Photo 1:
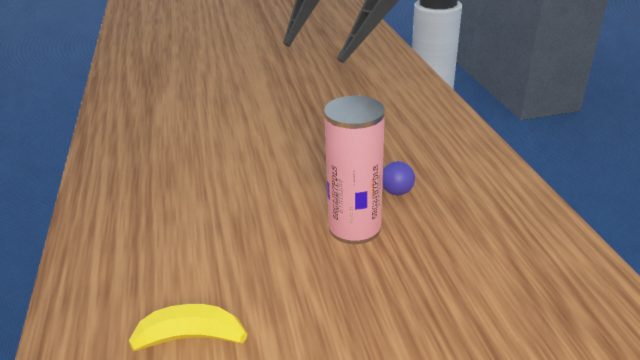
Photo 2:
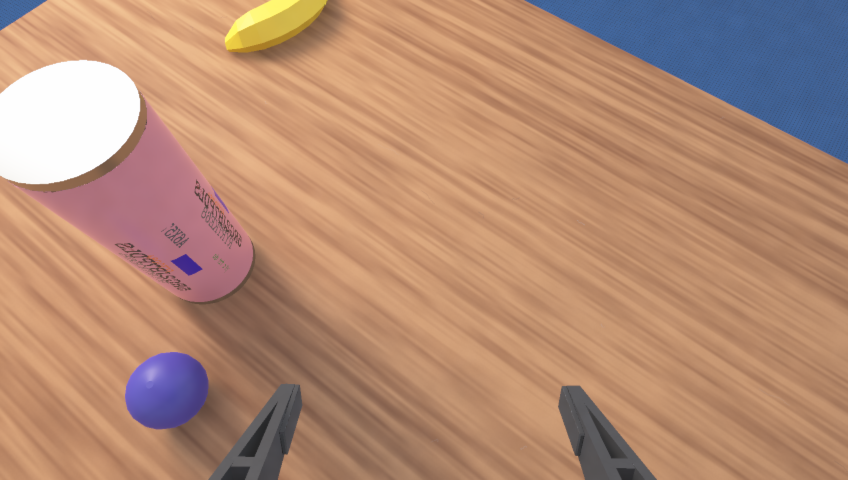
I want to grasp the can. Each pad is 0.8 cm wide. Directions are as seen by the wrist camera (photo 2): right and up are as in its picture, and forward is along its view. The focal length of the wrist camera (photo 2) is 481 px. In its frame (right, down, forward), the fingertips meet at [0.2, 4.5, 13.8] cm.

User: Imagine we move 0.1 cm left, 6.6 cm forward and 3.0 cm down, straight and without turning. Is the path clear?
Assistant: Yes.
